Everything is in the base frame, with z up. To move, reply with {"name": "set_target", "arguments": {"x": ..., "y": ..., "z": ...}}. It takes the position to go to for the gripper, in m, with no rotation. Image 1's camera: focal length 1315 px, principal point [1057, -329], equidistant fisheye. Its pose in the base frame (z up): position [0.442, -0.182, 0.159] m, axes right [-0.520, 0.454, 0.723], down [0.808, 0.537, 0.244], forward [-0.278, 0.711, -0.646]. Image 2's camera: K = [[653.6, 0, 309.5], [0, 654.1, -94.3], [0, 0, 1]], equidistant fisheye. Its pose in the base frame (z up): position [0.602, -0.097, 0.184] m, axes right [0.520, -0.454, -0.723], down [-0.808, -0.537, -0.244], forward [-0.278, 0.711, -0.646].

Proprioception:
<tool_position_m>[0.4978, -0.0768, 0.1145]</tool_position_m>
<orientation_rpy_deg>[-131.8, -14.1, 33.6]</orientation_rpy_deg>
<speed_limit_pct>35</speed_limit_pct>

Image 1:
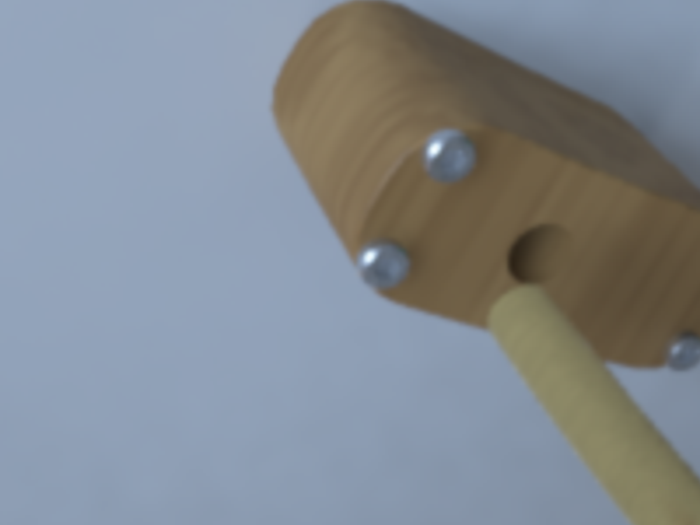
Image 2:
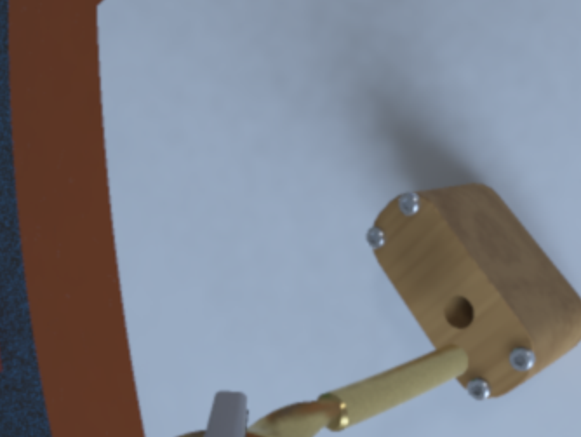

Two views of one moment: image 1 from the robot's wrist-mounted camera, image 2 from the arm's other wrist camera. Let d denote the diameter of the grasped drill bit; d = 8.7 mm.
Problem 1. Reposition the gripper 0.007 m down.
{"name": "set_target", "arguments": {"x": 0.4978, "y": -0.0768, "z": 0.1075}}
